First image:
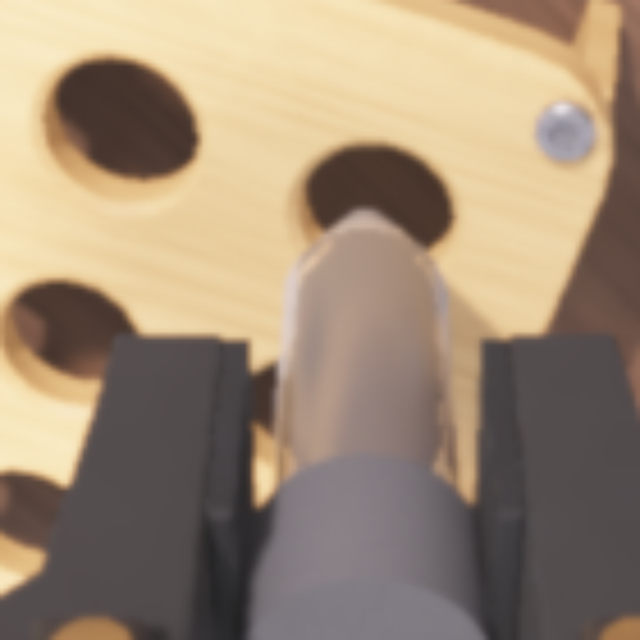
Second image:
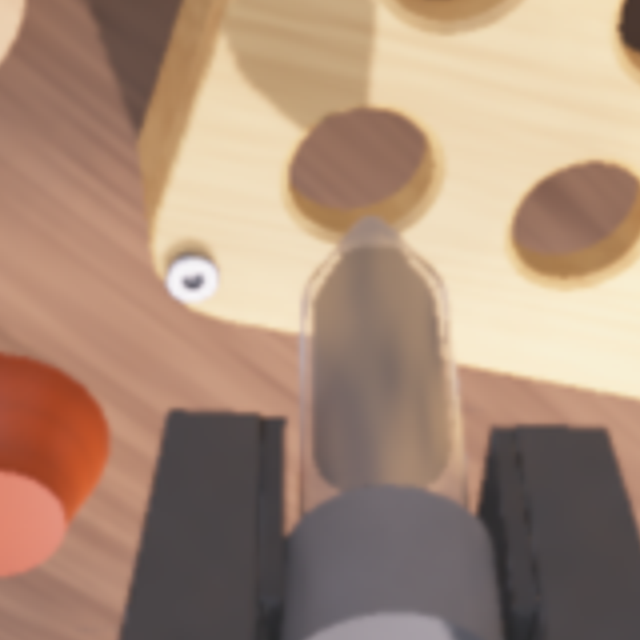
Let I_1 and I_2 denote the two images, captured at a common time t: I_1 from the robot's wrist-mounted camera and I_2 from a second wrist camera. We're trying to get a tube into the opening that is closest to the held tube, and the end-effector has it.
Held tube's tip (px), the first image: [365, 226]
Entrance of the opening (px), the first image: [374, 221]
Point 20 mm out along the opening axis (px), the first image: [342, 333]
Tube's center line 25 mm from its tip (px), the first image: [365, 381]
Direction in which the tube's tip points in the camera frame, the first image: [0.00, -0.60, 0.80]
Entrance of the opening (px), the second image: [362, 177]
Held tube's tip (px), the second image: [370, 230]
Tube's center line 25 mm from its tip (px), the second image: [378, 391]
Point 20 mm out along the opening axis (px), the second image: [398, 298]
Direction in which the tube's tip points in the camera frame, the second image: [0.01, -0.68, 0.73]
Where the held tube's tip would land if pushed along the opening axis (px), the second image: [361, 198]
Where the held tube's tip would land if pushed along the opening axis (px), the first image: [374, 197]
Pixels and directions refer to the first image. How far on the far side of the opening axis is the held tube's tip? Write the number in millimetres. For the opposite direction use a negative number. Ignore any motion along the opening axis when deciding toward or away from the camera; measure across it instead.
-2
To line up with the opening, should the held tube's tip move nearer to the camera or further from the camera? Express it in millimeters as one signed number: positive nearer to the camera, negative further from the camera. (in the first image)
-2
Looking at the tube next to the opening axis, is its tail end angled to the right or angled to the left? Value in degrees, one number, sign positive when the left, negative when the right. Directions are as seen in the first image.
-8
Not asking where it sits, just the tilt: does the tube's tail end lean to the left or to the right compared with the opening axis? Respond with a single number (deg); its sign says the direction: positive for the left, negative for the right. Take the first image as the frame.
-8
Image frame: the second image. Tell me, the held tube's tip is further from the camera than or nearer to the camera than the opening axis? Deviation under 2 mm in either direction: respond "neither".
Further
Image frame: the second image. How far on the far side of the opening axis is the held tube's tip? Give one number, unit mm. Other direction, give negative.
2
